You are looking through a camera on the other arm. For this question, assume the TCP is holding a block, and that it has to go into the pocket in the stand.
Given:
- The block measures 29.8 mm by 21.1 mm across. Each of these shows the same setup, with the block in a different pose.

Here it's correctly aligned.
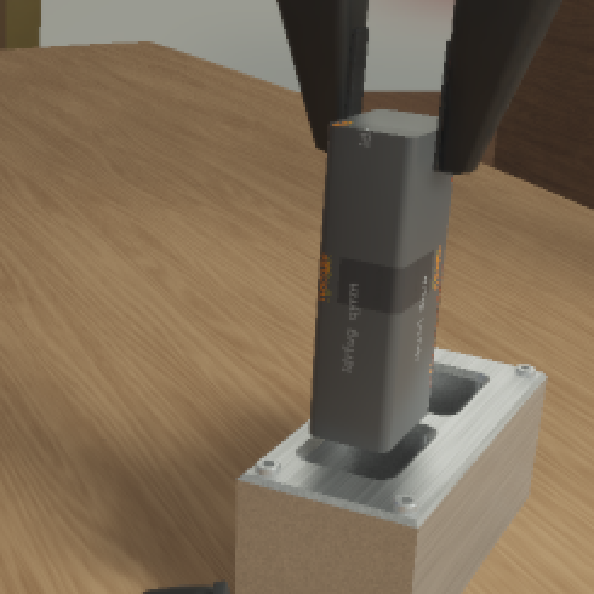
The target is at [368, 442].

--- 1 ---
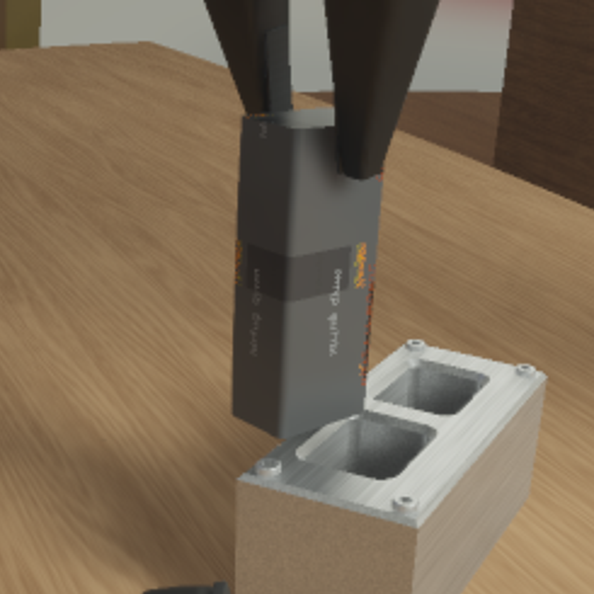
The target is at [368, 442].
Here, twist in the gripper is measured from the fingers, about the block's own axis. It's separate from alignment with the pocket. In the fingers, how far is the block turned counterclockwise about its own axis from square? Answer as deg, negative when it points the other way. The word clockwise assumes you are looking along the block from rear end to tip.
-1
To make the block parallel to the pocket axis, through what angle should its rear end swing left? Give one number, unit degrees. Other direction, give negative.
0
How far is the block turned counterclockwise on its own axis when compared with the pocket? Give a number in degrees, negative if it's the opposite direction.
-22
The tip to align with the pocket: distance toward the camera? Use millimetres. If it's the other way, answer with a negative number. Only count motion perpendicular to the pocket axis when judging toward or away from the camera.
+7.7
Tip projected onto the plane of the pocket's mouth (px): [297, 425]

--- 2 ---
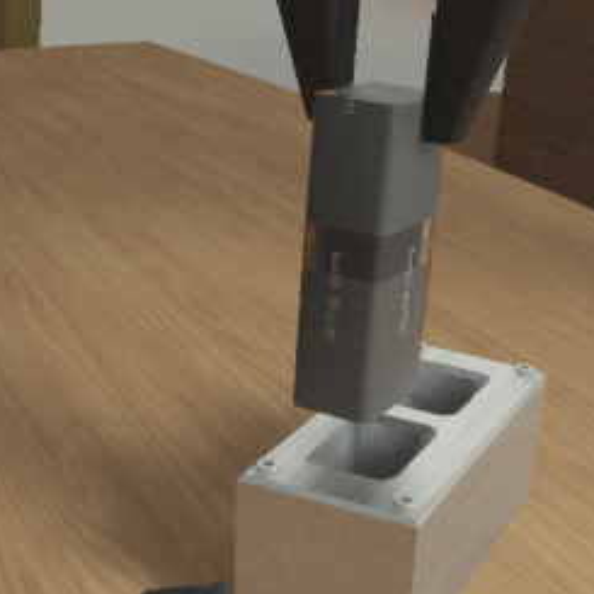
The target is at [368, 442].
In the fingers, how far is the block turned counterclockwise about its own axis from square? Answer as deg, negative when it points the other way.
0
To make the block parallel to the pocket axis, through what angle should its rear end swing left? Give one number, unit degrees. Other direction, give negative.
+1
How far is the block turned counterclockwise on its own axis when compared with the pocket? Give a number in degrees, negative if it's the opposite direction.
-4
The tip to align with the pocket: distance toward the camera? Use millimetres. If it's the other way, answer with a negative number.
+1.9
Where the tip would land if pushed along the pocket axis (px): [353, 437]

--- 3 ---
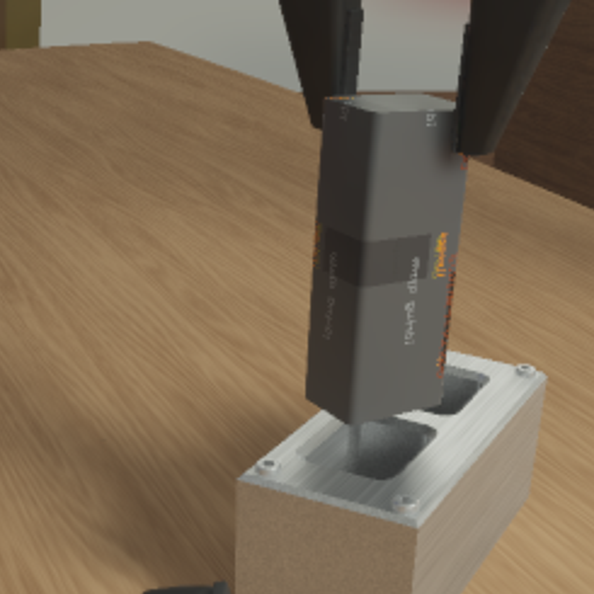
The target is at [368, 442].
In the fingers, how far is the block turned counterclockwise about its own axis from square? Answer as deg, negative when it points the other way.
-29
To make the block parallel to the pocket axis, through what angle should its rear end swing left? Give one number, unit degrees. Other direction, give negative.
0
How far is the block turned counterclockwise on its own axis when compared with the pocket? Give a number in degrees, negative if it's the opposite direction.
-30
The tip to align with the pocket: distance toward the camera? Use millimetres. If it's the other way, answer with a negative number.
+5.6
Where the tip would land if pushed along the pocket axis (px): [370, 432]

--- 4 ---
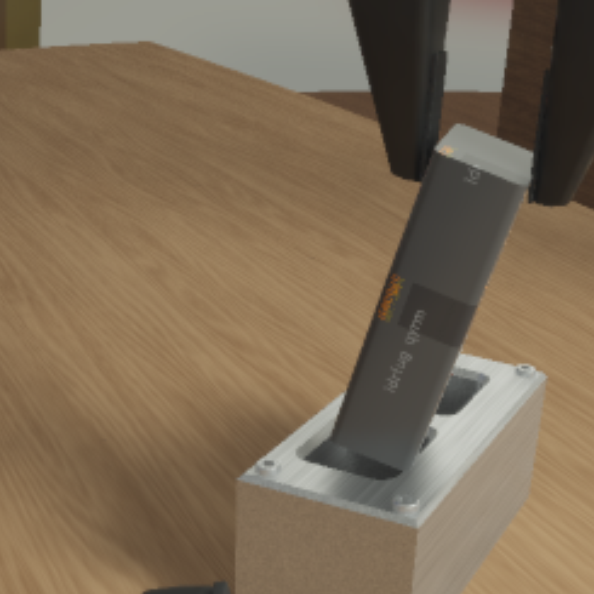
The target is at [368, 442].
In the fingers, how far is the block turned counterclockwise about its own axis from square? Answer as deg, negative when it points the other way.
+11
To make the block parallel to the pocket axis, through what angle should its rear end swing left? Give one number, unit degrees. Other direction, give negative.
+14
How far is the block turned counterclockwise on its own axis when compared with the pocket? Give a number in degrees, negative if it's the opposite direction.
+11
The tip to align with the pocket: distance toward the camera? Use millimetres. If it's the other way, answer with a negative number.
-1.9
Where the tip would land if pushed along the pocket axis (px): [381, 446]

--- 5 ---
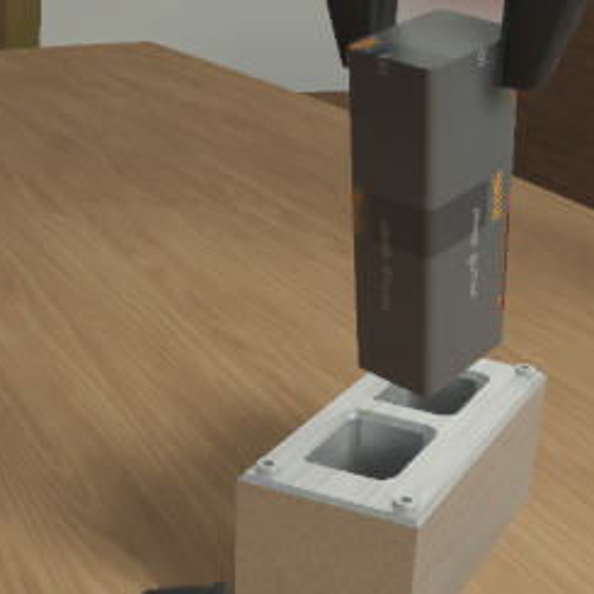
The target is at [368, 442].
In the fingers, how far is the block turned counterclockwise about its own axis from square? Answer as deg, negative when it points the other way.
-16
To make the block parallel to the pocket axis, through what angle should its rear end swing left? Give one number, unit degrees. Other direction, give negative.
-5
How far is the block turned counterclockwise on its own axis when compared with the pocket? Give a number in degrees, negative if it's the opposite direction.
-16
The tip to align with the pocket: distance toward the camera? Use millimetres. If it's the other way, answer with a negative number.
-16.2
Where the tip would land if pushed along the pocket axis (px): [418, 475]

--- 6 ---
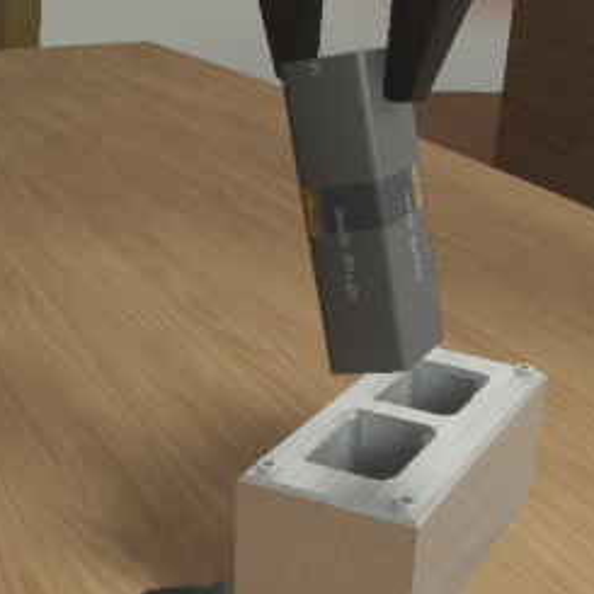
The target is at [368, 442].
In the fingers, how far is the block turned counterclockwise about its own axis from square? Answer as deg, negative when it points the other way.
+17
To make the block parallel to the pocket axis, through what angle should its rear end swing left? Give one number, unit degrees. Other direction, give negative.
-13
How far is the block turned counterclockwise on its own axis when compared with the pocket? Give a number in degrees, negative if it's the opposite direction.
+3
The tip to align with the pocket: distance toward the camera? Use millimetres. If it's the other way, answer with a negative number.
+7.8
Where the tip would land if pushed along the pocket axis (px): [382, 430]
